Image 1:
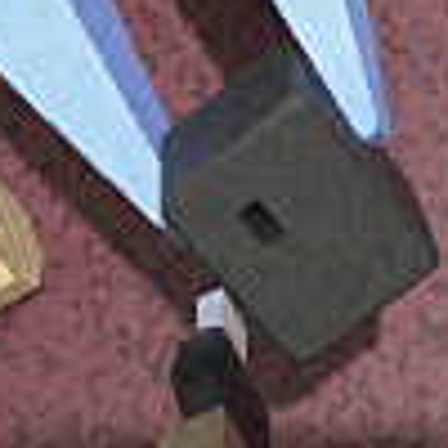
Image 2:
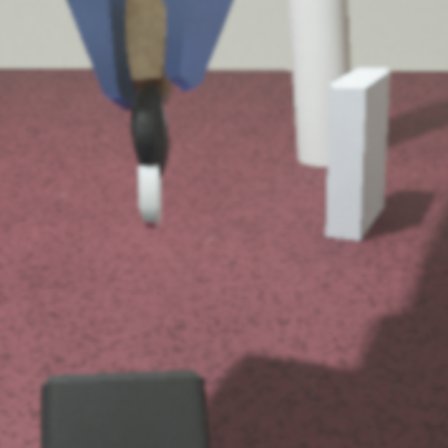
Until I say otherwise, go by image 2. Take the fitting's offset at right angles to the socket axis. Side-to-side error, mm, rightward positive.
3.2 mm
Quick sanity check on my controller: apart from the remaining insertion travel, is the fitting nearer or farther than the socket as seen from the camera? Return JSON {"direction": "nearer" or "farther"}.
{"direction": "nearer"}
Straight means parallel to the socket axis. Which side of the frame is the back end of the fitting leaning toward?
Right
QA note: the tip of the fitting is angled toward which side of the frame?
Left
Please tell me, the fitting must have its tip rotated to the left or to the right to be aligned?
To the right.
